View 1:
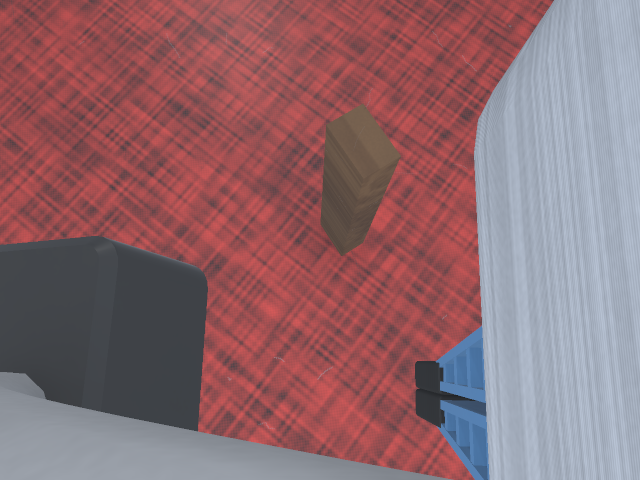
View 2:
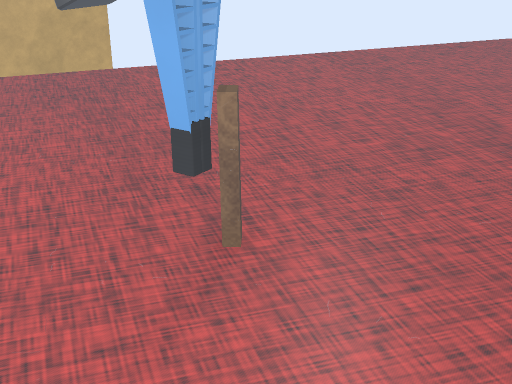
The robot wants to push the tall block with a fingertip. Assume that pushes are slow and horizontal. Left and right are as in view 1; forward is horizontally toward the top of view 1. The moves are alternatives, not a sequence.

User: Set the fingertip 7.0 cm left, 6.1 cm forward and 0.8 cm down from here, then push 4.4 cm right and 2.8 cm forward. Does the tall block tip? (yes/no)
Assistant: yes

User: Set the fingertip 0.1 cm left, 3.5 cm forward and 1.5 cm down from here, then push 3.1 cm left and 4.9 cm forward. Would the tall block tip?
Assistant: Yes

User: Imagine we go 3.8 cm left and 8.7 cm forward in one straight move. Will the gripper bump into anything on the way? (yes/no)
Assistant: yes

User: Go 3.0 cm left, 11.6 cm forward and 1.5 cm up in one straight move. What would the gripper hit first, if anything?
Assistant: The tall block

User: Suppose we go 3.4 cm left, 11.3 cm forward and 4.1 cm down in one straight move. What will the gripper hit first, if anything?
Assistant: The tall block
